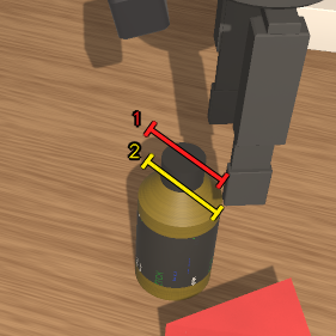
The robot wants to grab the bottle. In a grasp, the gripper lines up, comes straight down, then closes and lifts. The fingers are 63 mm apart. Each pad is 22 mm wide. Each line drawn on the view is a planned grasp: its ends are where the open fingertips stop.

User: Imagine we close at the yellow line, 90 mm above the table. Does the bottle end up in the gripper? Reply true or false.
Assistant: true
